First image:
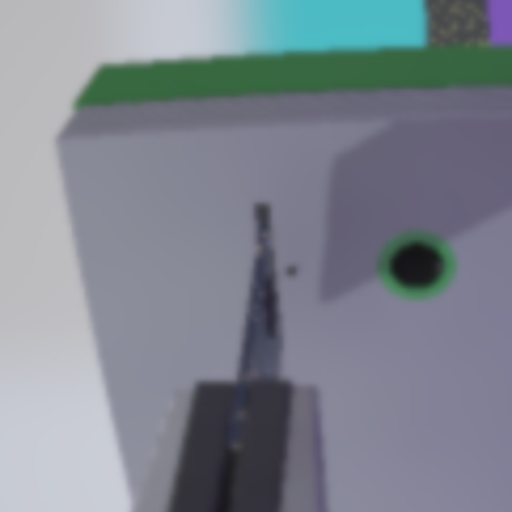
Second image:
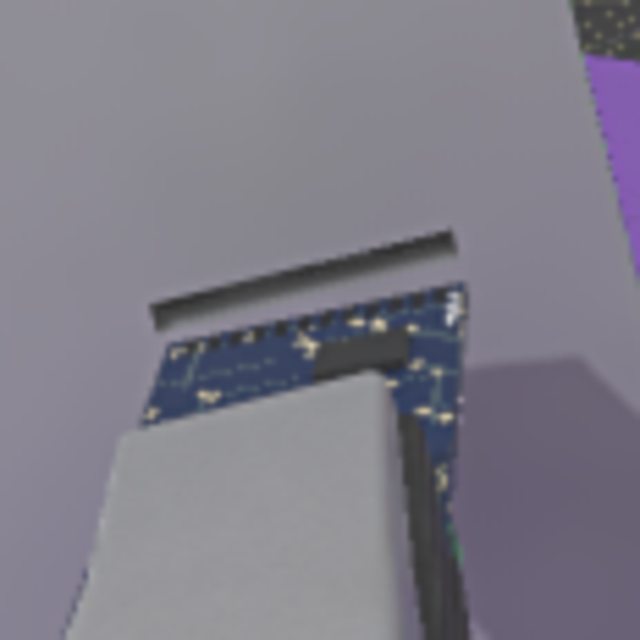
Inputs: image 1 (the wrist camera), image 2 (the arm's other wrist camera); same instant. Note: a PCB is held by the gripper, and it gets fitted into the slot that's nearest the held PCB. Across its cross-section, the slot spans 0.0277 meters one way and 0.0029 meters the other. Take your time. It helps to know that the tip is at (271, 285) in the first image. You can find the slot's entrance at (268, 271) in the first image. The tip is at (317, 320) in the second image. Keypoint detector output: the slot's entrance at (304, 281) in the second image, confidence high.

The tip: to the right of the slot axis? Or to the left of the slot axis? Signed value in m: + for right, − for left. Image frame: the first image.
0.0011
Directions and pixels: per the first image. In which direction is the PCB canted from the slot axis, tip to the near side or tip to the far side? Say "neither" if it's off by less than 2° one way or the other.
Near side
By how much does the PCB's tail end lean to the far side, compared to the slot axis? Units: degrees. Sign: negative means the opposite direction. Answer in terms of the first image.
6
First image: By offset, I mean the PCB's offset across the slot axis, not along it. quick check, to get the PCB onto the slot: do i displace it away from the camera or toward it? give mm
away from the camera, 1.1 mm
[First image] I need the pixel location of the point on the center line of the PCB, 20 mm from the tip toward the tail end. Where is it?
(263, 358)
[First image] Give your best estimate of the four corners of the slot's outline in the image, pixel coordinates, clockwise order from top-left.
(253, 204), (269, 203), (282, 334), (267, 335)
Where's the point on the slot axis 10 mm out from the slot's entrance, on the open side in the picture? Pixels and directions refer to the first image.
(263, 300)
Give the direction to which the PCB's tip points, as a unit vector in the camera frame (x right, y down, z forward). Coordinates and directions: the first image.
[-0.01, -0.64, 0.77]
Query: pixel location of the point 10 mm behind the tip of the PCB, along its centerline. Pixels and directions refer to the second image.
(307, 367)
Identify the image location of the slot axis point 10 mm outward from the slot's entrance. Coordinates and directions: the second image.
(304, 323)
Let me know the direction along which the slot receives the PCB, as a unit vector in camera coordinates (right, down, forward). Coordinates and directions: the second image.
[0.00, -0.22, 0.98]
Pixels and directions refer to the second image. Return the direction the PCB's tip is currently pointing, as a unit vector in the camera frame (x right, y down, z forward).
[0.10, -0.24, 0.97]
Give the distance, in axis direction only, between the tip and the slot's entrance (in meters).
0.0066 m
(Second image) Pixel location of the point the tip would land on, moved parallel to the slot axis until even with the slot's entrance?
(316, 292)
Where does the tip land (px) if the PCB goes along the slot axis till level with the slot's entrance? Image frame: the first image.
(274, 267)
